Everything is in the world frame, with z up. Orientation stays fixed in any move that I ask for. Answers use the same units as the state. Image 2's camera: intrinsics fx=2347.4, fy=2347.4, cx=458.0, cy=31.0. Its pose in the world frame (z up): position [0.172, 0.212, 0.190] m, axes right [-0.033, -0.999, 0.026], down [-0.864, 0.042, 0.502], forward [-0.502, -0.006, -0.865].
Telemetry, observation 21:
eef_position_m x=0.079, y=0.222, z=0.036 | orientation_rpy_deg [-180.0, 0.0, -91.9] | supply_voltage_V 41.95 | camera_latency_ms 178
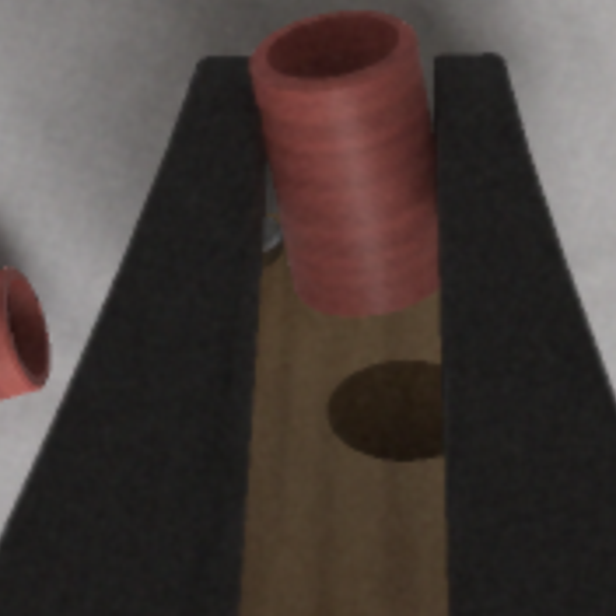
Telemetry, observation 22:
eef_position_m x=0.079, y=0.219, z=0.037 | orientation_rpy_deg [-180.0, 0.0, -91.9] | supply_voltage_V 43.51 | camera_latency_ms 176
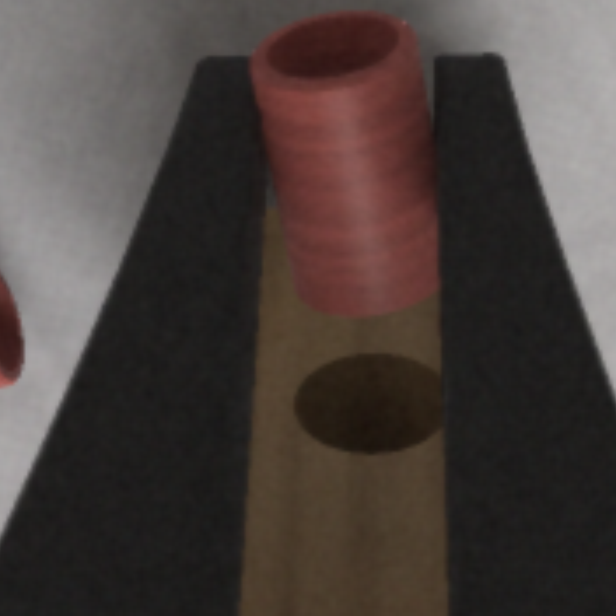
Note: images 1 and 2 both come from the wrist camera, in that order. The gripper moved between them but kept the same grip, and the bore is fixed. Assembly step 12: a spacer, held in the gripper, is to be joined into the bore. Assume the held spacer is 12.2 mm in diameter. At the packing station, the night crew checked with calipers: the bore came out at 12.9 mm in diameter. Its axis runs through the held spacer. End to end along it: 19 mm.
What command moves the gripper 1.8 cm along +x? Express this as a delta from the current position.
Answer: x=0.018, y=0.000, z=0.000
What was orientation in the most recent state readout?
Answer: [-180.0, 0.0, -91.9]
